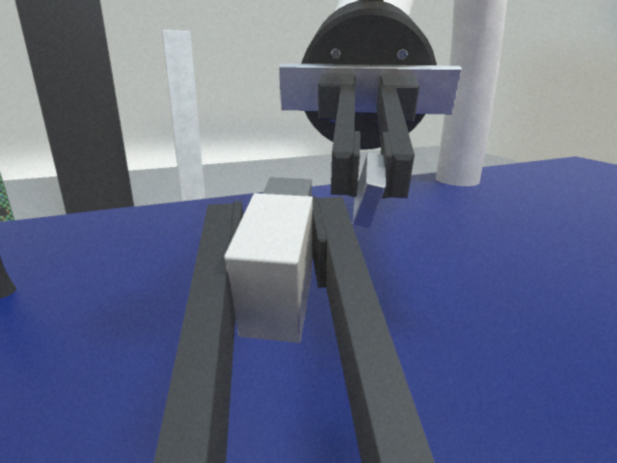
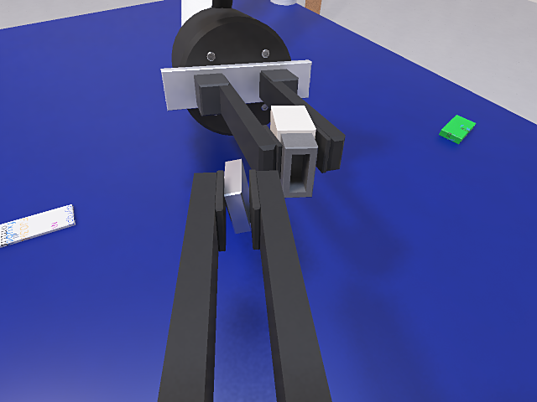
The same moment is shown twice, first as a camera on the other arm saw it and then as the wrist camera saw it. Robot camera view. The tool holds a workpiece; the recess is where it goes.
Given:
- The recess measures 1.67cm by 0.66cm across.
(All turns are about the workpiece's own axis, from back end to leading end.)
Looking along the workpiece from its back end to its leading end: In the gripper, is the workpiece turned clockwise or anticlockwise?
anticlockwise
